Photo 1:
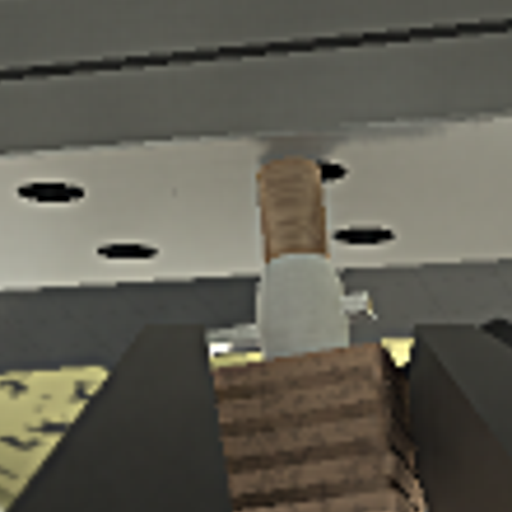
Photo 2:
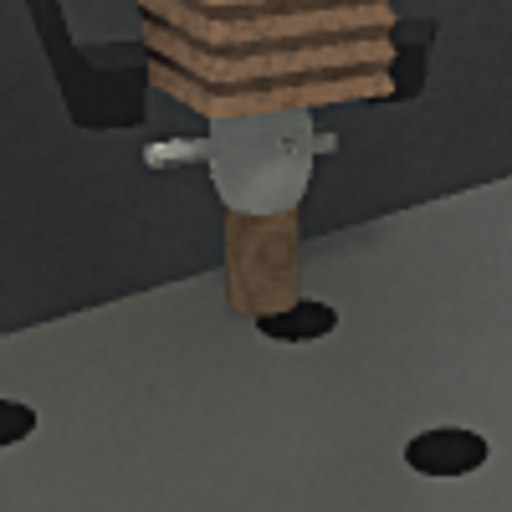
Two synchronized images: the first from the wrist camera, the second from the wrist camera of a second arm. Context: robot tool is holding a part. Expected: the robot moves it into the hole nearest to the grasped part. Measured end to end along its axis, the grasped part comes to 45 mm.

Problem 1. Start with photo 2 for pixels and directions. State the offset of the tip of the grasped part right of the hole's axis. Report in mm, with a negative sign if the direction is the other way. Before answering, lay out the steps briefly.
Tip at (262, 301), hole at (297, 320)
Gap along the axis ≈ 0.7 mm
Pushed straight in, it lands at (263, 308)
Its miss has a component of 33.3 px left
Scale that way ≈ 12.09 px/mm
Offset = 33.3 / 12.09 = 2.8 mm
=> -2.8
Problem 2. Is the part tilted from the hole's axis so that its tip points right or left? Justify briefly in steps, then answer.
Tip at (262, 301)
20 mm back along its center line: (260, 86)
If it were straight, that would be at (250, 101)
The difference has a component of 11.6 px right
At about 12.66 px/mm, that's 11.6 / 12.66 = 0.9 mm
Its tail end leans asin(0.9 / 20) = 3° that way, so its tip points left
=> Left
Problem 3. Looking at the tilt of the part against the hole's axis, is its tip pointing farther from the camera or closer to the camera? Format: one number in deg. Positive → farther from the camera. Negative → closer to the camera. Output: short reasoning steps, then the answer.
If it were straight, the part would be seen about 57° from end-on
It's seen about 66° from end-on
Its tail end leans 66 - 57 = 9° farther from the camera, so its tip points closer to the camera
=> -9
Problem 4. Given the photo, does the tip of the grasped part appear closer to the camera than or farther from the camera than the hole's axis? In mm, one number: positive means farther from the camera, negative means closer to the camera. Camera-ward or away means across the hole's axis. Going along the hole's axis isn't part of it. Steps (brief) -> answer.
Photo 2: tip at (262, 301), hole at (297, 320)
Photo 1: tip at (288, 171), hole at (311, 172)
Let g be the gap along the axis, d the offset away from photo 2's camera, and s the offset to the right in photo 2
s ≈ -2.8 mm
In photo 2 it looks 1.8 mm out along the axis: 0.84 g + 0.55 d = 1.8
In photo 1 it looks -0.1 mm out along the axis: 0.96 g - 0.28 d + 0.07 s = -0.1
Solving: g = 0.7 mm, d = 2.2 mm
=> 2.2
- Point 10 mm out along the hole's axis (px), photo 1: (312, 276)
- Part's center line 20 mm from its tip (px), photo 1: (307, 376)
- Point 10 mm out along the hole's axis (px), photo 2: (291, 223)
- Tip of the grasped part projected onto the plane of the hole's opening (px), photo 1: (288, 163)
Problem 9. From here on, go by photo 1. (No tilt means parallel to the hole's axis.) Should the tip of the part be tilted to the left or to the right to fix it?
The tip should be tilted to the right.
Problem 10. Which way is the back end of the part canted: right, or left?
It's canted right.
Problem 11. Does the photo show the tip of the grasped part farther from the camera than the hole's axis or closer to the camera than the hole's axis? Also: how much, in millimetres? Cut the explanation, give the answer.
2.8 mm closer
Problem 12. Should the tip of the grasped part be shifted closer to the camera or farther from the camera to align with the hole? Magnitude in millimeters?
2.8 mm farther
